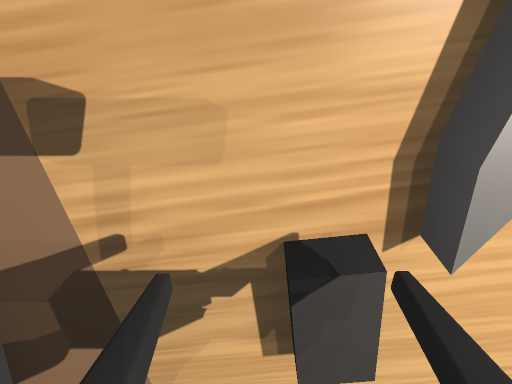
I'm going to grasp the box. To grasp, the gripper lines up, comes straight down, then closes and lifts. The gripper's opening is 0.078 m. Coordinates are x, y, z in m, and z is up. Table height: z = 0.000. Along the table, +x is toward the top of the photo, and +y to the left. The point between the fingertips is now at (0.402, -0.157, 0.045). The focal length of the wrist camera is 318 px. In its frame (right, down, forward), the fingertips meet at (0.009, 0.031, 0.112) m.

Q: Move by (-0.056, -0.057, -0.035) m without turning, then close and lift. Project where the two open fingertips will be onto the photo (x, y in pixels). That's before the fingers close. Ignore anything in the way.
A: (306, 310) and (451, 308)

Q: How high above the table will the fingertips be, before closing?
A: 0.010 m

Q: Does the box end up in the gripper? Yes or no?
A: No
